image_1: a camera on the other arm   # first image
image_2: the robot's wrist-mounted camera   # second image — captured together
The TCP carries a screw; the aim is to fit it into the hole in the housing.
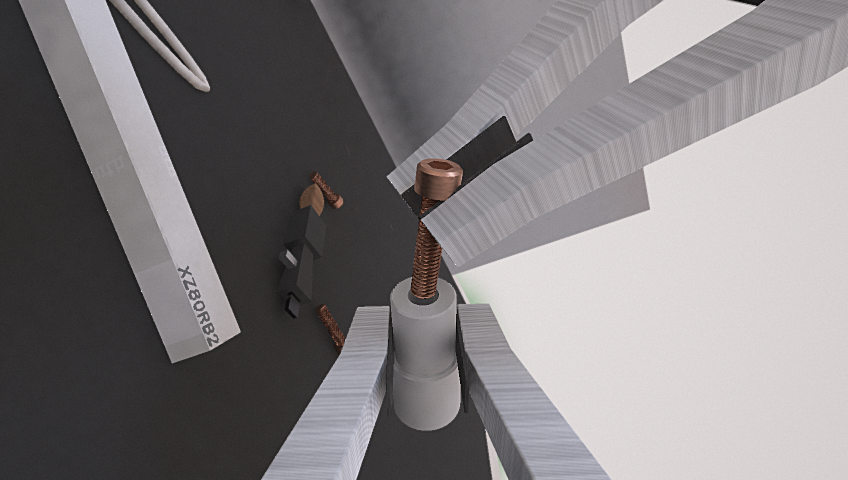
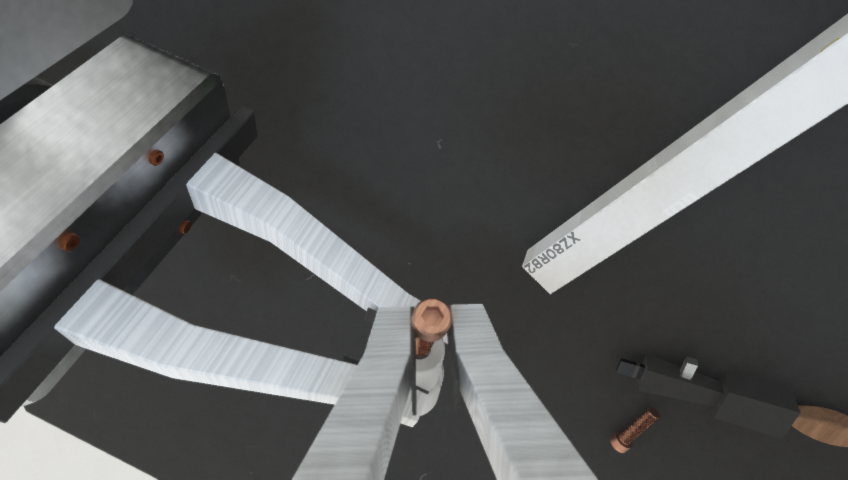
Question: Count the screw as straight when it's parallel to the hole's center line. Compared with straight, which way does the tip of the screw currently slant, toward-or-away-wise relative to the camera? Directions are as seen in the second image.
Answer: Away from the camera

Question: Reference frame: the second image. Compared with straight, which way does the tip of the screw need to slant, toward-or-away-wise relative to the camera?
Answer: Toward the camera

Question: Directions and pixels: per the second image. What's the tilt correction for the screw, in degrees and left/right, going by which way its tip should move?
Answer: 3.4° right
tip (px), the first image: (422, 291)
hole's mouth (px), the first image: (423, 294)
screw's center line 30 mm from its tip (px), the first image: (439, 168)
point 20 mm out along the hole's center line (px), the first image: (420, 220)
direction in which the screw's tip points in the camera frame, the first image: [-0.12, 0.88, 0.47]
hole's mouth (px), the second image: (419, 347)
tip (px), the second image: (420, 346)
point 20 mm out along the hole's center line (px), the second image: (423, 316)
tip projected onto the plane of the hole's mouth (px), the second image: (420, 347)
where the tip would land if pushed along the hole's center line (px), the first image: (422, 293)
